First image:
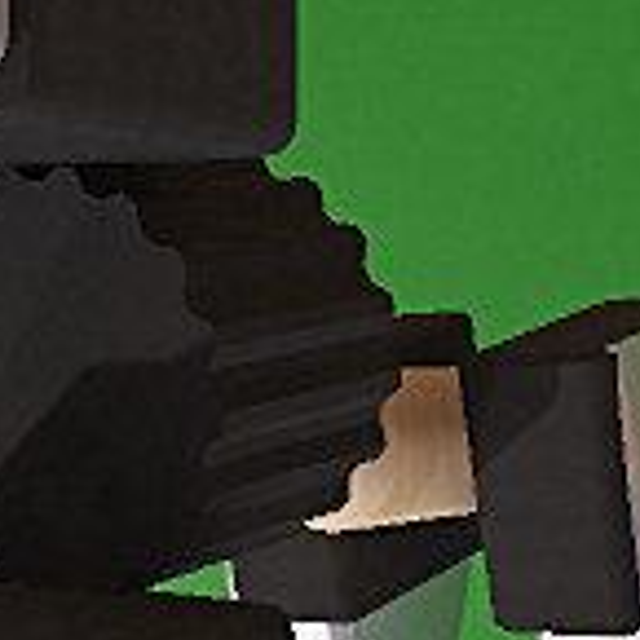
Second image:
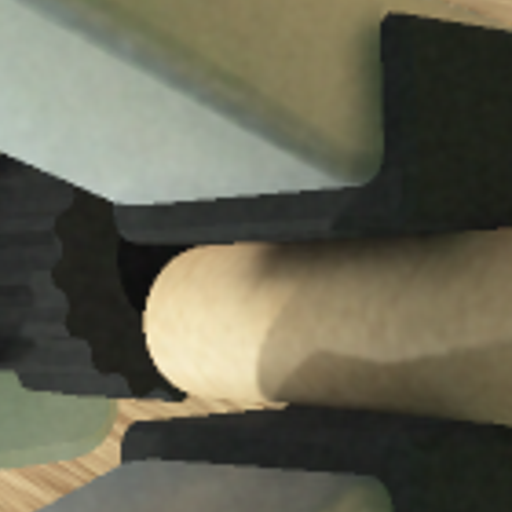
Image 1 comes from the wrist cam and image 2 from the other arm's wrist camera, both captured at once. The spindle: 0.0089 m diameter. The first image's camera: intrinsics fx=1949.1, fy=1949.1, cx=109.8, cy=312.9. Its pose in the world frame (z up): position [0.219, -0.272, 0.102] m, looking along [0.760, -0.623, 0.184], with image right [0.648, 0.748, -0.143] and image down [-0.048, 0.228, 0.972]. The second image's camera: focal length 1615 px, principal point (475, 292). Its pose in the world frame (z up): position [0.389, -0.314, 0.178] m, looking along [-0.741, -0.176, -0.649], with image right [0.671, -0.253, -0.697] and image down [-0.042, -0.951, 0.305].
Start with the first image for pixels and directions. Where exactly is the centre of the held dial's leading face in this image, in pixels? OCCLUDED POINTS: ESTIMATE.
(228, 348)

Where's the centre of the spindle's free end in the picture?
(311, 451)

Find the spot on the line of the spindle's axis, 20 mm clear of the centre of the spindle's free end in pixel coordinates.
(78, 469)

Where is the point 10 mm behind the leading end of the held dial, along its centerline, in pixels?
(100, 374)

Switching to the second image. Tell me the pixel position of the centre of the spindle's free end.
(198, 321)

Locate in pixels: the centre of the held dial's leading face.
(175, 261)

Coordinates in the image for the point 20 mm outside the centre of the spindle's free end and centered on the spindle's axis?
(56, 318)

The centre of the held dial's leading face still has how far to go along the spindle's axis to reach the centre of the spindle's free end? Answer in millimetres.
12.8 mm

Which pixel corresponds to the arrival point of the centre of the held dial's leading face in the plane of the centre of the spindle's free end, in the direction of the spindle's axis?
(275, 257)

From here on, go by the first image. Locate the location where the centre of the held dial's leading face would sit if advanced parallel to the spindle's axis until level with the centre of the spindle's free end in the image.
(366, 348)

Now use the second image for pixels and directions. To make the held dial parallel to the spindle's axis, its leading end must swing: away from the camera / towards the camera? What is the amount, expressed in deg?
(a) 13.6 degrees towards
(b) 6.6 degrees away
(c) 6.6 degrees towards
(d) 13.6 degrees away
c

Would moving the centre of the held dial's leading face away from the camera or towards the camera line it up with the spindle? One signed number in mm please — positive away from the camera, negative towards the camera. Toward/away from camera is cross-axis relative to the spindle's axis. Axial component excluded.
-5.4

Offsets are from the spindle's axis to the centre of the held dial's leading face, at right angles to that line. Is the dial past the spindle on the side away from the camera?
Yes

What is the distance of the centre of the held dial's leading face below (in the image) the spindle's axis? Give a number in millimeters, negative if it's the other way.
-3.8

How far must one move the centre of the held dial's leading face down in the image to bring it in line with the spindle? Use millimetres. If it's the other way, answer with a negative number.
3.8
